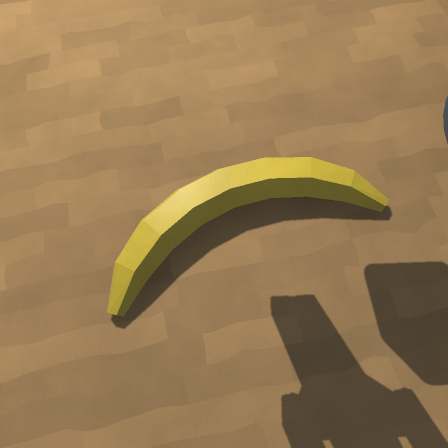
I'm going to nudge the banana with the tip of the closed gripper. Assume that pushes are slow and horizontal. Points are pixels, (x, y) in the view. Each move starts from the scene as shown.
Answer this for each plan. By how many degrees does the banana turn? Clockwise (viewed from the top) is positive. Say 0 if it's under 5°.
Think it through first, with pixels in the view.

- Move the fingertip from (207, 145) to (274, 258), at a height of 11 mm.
Center of mass: (233, 203)
Looking along the push, its line passes 5 mm left of the center of mass.
Pushing on the left turns it clockwise.
Answer: 34

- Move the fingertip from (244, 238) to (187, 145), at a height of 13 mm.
Center of mass: (233, 203)
Looking along the push, its line passes 6 mm left of the center of mass.
Pushing on the left turns it clockwise.
Answer: 22
